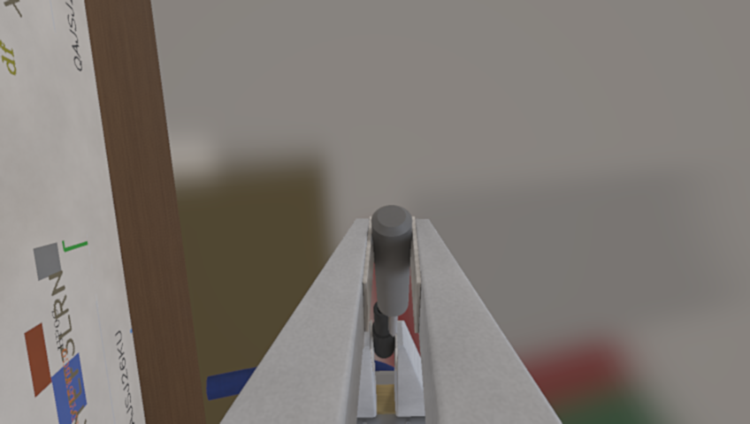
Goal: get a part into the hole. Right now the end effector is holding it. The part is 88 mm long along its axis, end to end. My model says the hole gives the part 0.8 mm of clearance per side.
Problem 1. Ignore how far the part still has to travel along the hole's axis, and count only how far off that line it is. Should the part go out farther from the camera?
Yes

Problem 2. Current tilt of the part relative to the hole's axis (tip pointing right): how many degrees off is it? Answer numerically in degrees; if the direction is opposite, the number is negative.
+0.6
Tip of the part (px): (393, 336)
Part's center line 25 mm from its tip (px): (392, 311)
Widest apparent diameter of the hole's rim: 11 px
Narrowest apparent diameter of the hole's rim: 10 px
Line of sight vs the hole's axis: 27.2°
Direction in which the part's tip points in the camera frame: [0.04, 0.66, 0.75]
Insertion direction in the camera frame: [0.03, 0.66, 0.75]
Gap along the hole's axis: 2.9 mm
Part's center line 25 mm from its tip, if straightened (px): (393, 311)
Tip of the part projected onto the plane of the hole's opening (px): (393, 338)
